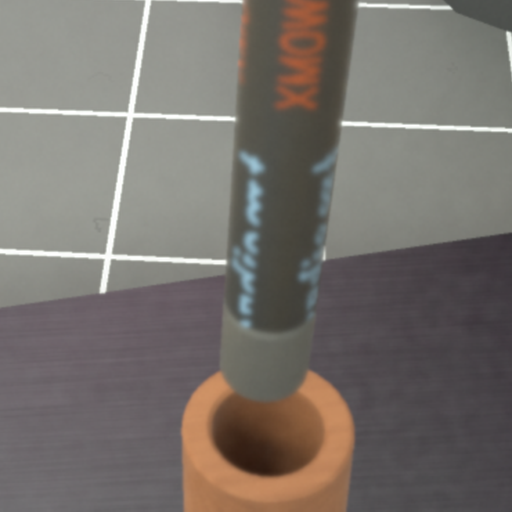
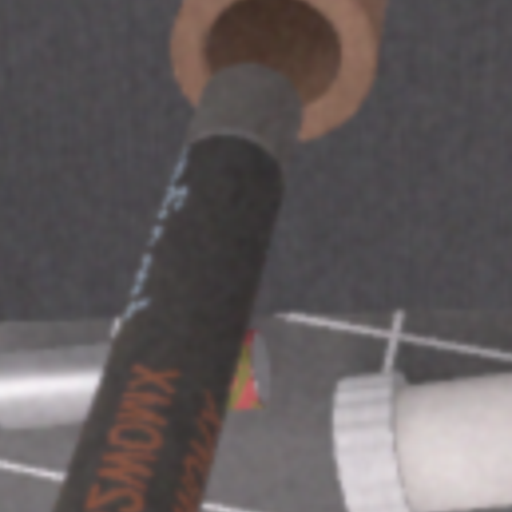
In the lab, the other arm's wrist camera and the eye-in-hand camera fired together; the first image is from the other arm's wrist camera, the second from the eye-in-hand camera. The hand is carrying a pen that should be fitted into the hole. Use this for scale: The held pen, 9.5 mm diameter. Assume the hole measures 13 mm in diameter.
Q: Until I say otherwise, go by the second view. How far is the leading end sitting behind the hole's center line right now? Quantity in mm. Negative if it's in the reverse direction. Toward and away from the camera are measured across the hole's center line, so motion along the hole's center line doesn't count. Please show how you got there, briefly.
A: The second view: leading end at (252, 104), hole at (272, 56)
The first view: leading end at (263, 371), hole at (268, 426)
Let g be the gap along the axis, d the offset away from the second view's camera, and s the offset to the right in the second view
s ≈ -0.6 mm
In the second view it looks 4.5 mm out along the axis: 0.48 g + 0.88 d = 4.5
In the first view it looks 5.9 mm out along the axis: 0.58 g - 0.07 d + 0.81 s = 5.9
Solving: g = 10.9 mm, d = -0.8 mm
Answer: -0.8
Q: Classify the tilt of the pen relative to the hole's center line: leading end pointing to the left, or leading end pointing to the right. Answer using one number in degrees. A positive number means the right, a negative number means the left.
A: 1
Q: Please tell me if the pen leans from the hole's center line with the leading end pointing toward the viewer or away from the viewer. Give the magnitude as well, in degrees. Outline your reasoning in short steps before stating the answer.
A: Leading end at (252, 104)
50 mm back along its center line: (136, 480)
If it were straight, that would be at (157, 465)
The difference has a component of 20.1 px away from the viewer
At about 10.9 px/mm, that's 20.1 / 10.9 = 1.8 mm
Its back end leans asin(1.8 / 50) = 2° that way, so its leading end points toward the viewer
Answer: Toward, 2°
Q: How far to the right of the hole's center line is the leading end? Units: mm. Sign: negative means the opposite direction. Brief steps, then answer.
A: Leading end at (252, 104), hole at (272, 56)
Gap along the axis ≈ 10.8 mm
Pushed straight in, it lands at (267, 48)
Its miss has a component of 6.6 px to the left
Scale that way ≈ 10.59 px/mm
Offset = 6.6 / 10.59 = 0.6 mm
Answer: -0.6
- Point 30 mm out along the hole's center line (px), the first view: (276, 247)
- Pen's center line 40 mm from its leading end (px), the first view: (290, 100)
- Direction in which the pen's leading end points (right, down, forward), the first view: [0.00, 0.69, 0.72]
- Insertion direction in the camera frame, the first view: [0.03, 0.71, 0.70]
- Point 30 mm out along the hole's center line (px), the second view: (228, 228)
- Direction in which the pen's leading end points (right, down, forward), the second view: [0.27, -0.58, 0.77]
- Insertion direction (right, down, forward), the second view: [0.24, -0.55, 0.80]
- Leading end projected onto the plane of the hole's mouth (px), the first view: (260, 429)
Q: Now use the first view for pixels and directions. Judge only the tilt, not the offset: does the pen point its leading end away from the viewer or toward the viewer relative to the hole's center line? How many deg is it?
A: Away, 1°
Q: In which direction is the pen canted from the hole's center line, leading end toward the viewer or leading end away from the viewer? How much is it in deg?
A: Away, 1°
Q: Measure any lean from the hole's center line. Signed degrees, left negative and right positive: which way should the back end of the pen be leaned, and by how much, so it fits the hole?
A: -2°
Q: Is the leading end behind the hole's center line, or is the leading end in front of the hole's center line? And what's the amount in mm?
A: In front, 0.6 mm
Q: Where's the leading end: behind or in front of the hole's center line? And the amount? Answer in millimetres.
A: In front, 0.6 mm
